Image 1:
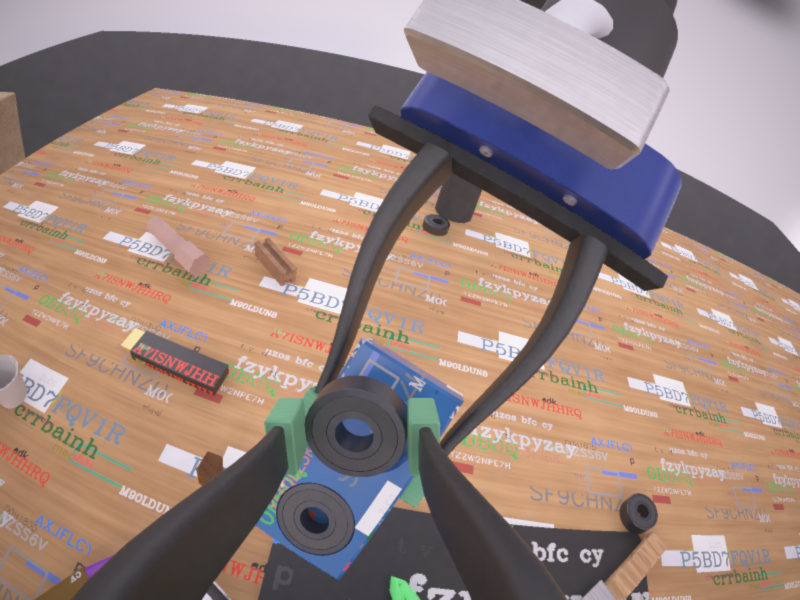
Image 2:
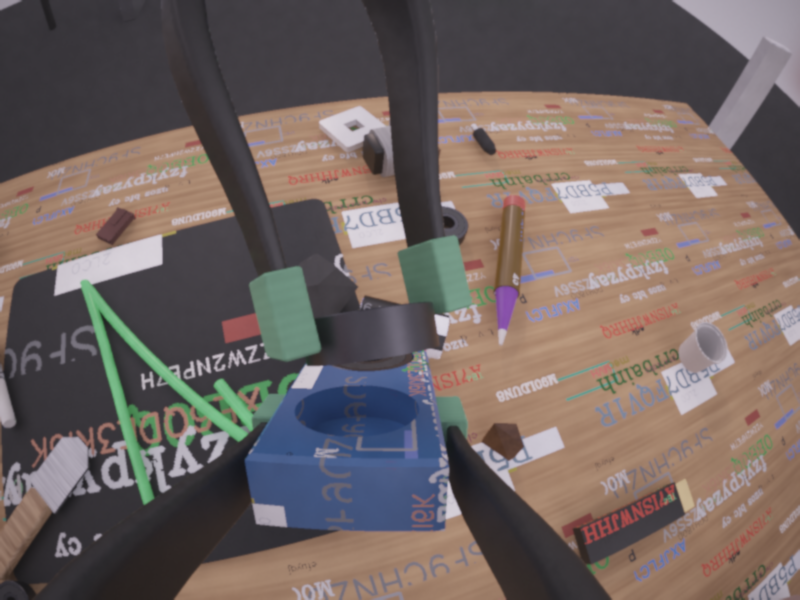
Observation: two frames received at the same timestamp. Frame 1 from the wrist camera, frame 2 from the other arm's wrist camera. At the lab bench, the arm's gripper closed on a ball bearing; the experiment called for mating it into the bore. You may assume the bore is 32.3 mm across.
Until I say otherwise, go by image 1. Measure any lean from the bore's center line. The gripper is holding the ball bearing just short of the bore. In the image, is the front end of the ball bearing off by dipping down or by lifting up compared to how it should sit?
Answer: up
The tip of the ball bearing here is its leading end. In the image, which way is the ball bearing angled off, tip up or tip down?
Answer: Tip up
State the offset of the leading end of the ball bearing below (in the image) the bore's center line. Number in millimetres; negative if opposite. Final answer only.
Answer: -7.7
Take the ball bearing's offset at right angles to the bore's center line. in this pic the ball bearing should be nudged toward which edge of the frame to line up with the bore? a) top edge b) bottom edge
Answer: b
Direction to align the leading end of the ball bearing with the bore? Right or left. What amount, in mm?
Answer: 1.0 mm right
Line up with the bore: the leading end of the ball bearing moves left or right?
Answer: Right
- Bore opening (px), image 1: (372, 431)
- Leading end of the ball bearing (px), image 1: (360, 420)
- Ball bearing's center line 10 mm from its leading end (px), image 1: (354, 435)
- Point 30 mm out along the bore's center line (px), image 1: (354, 454)
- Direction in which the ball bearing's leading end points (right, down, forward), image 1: [0.10, -0.22, 0.97]
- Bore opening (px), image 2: (356, 407)
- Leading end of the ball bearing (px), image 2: (373, 355)
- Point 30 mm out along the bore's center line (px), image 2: (353, 293)
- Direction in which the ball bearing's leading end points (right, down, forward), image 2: [0.15, 0.99, -0.06]
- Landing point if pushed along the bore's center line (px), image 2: (374, 418)
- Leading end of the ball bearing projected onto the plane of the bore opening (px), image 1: (369, 410)
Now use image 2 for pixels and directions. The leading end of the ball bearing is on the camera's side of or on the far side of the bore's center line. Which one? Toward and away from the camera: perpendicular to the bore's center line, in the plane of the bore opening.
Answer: Camera's side
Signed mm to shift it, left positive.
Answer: 4.4 mm
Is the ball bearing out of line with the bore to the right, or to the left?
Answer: right
